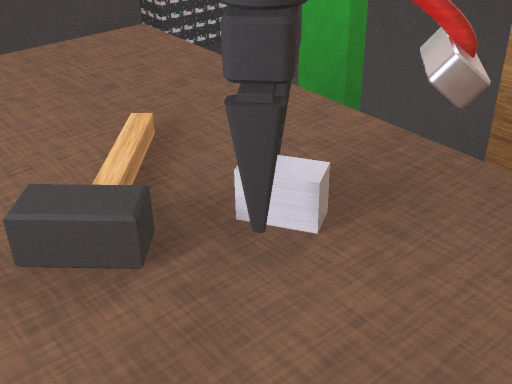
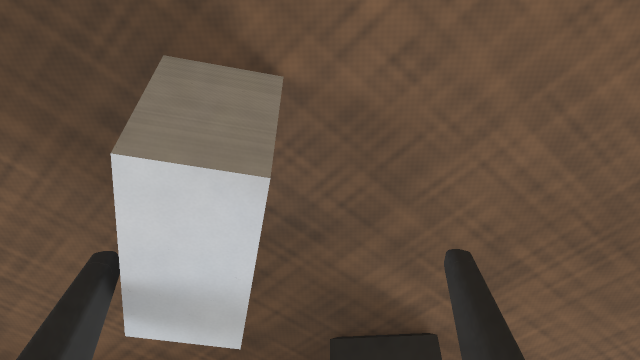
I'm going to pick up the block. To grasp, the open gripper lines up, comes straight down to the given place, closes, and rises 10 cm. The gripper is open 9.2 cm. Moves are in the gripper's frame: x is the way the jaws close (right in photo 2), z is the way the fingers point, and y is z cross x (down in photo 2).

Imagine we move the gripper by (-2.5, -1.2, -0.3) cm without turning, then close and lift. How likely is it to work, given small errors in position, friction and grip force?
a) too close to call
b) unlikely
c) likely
c

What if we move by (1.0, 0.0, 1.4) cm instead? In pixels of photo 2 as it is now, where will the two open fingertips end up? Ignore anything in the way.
(168, 223) and (470, 221)
